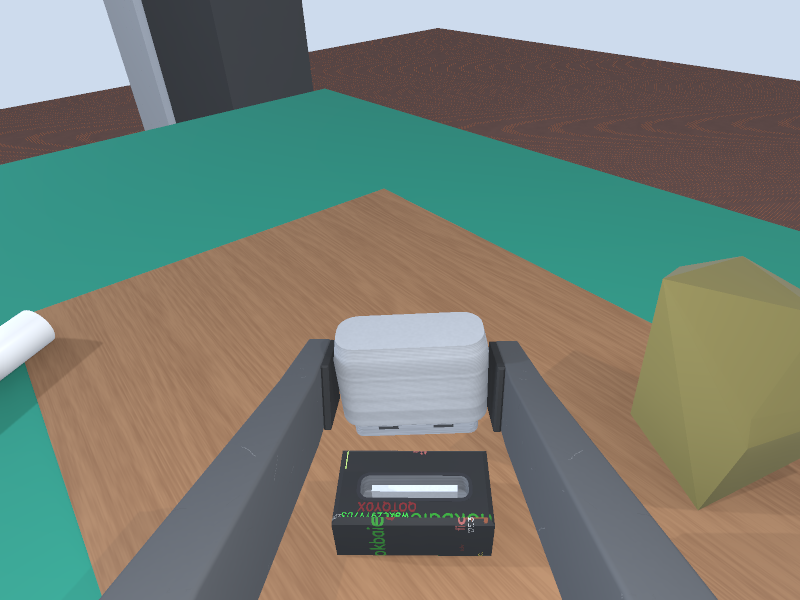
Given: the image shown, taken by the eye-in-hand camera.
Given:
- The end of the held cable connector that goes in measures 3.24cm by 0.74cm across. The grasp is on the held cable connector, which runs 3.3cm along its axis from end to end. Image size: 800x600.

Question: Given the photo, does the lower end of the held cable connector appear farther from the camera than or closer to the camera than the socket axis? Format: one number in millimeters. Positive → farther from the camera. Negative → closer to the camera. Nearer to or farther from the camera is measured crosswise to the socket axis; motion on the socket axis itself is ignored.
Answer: -0.8
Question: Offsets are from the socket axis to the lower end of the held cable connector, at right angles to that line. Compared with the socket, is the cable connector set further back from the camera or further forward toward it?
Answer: Further forward
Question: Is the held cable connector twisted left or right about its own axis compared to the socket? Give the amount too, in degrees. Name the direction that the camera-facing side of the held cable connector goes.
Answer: 1 degree right
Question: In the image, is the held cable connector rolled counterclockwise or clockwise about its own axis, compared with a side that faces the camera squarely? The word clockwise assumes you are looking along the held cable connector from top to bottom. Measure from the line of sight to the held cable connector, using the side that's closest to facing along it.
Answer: Clockwise
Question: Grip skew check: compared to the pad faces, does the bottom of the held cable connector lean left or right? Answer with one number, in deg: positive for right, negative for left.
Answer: 4
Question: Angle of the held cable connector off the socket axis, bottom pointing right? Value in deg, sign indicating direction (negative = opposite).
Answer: 2
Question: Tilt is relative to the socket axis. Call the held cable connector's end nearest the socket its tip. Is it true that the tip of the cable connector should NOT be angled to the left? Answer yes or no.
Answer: no
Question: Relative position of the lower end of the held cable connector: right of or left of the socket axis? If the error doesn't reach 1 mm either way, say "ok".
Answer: Right
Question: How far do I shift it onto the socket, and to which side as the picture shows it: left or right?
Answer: 1.2 mm to the left
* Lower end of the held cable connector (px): (416, 424)
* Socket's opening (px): (414, 486)
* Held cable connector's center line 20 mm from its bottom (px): (412, 369)
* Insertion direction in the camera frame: [0.02, 0.81, 0.58]
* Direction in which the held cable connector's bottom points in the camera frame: [0.06, 0.81, 0.58]
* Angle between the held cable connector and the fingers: 73 degrees
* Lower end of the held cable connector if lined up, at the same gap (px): (412, 421)
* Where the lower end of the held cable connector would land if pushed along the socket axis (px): (418, 488)
